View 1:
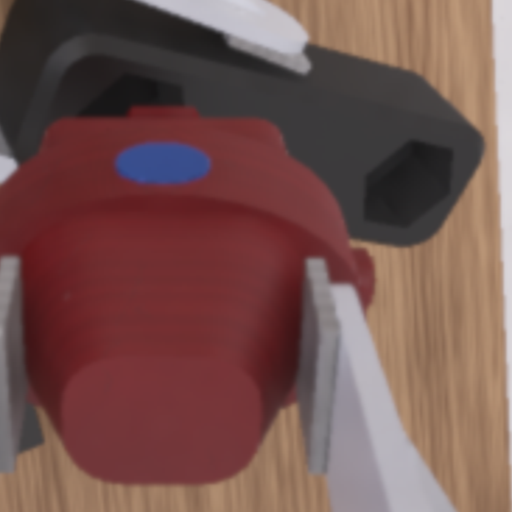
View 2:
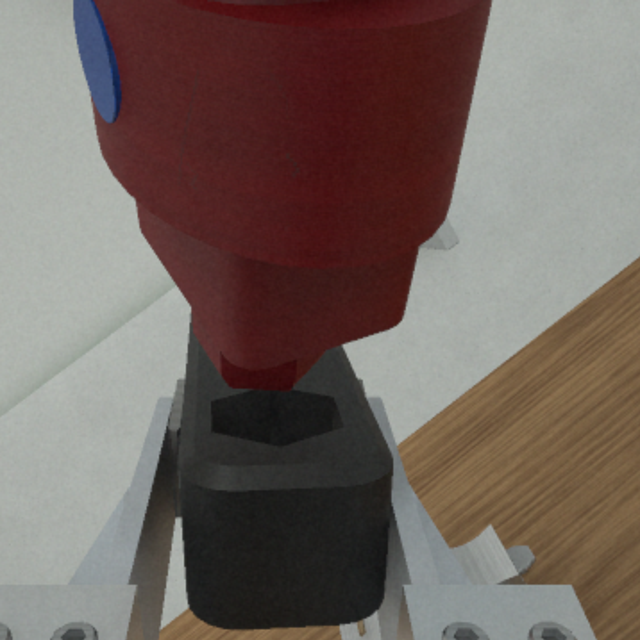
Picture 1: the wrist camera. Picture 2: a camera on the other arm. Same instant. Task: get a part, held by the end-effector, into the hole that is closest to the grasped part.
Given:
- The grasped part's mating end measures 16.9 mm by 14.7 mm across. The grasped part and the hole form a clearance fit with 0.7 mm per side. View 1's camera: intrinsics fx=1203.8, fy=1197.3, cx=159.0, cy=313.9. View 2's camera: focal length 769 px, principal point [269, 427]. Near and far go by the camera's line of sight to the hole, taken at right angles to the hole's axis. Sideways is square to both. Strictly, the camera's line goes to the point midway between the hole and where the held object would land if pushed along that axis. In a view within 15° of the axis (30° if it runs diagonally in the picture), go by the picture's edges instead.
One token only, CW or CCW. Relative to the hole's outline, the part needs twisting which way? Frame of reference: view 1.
CW
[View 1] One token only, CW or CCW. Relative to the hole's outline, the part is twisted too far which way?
CCW
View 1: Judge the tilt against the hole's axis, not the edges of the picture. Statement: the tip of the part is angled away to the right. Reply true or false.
true
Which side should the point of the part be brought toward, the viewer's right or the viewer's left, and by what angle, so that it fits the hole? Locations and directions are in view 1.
The viewer's left, 13°
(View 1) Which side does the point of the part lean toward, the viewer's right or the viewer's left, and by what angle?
The viewer's right, 13°
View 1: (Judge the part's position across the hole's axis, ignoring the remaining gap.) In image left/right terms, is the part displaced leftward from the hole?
No
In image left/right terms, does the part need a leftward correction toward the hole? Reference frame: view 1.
Yes
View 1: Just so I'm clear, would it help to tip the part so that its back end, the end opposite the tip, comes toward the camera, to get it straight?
No
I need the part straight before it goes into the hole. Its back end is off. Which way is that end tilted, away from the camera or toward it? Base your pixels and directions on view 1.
Toward the camera.
